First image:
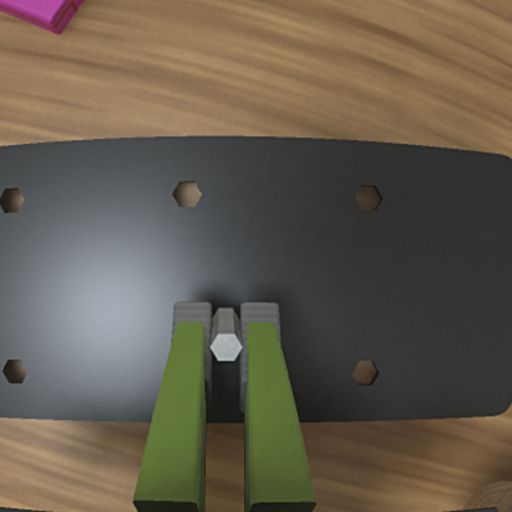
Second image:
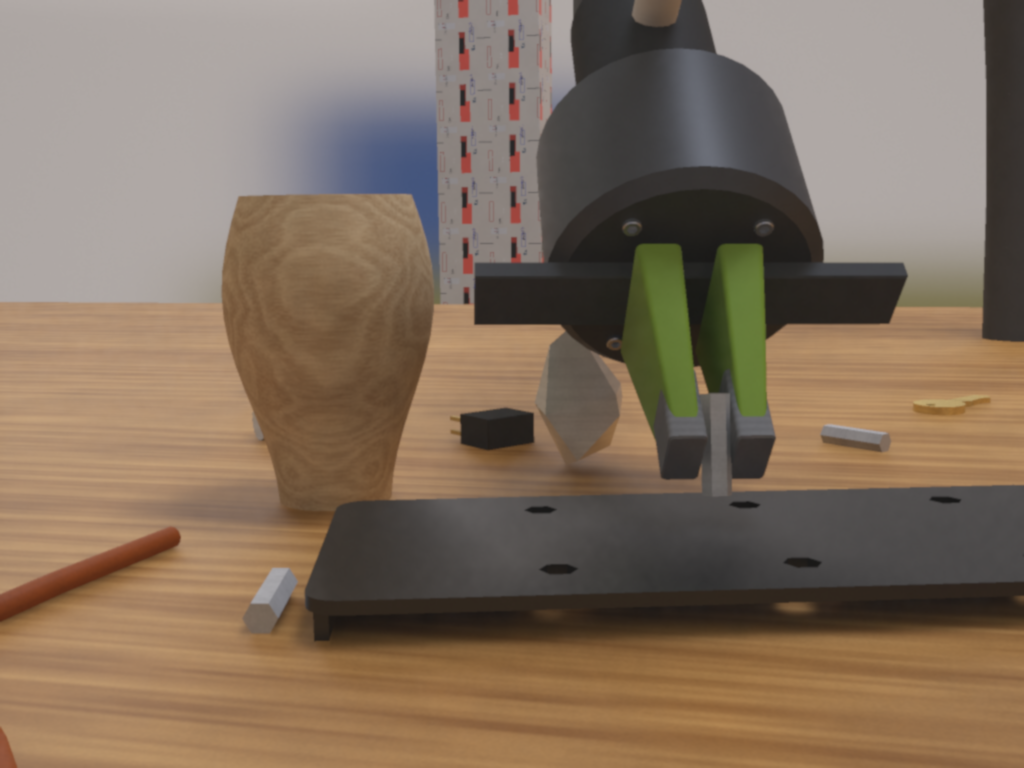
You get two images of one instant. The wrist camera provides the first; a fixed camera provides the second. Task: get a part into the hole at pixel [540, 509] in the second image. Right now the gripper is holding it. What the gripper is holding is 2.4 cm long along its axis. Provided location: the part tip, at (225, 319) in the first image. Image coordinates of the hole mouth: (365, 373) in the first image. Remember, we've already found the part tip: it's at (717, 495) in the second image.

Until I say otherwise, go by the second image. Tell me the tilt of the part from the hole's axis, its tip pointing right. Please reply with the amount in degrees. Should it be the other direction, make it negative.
1
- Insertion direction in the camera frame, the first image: [0.01, -0.13, 0.99]
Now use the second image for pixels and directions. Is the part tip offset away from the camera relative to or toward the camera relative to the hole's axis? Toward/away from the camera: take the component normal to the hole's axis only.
Toward
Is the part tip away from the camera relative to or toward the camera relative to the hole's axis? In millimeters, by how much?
Toward, 10.1 mm
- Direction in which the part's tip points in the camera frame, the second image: [0.02, 1.00, -0.02]
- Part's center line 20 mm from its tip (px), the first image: (226, 341)
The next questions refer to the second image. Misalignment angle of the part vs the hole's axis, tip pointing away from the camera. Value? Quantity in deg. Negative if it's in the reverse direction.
-10
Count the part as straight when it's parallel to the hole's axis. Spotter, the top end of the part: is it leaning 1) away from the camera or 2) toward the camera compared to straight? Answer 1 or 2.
1
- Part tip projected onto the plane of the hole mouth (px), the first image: (225, 317)
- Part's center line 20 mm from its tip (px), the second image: (715, 411)
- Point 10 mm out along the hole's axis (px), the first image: (375, 380)
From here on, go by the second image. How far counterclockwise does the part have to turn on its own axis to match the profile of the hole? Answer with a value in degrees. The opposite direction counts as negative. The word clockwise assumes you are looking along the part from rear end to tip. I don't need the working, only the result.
0
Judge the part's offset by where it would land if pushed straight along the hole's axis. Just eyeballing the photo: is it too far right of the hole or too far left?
It's too far right.
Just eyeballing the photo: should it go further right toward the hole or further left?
It should go further left.
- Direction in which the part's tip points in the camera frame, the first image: [0.01, -0.29, 0.96]
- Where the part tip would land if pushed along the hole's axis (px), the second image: (716, 522)
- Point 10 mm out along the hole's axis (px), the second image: (540, 470)
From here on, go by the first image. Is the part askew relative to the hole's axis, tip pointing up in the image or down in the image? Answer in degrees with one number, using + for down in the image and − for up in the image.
-10
